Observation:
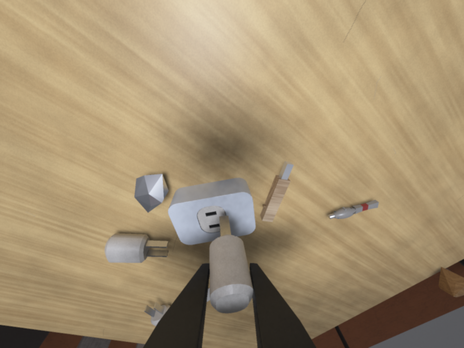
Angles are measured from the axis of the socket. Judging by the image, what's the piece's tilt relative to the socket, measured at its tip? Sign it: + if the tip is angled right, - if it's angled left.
-1.9°

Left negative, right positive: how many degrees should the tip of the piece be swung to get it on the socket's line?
1.9°

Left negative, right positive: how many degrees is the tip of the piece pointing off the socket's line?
-1.9°

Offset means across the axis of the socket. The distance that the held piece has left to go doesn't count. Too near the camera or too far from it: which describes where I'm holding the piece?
Too near the camera.

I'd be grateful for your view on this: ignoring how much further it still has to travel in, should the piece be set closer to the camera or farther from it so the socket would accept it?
farther

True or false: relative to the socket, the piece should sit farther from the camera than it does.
True

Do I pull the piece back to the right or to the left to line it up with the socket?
left

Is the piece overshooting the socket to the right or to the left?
right

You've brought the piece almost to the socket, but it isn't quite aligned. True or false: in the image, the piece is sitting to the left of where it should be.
False

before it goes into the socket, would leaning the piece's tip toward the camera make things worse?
yes

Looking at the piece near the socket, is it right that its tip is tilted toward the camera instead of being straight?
Yes

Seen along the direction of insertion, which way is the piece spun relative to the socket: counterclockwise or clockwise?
It's spun clockwise.

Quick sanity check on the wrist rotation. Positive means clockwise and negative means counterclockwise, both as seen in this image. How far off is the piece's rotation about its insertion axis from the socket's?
9.1°

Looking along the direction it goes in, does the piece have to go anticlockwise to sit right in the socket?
Yes
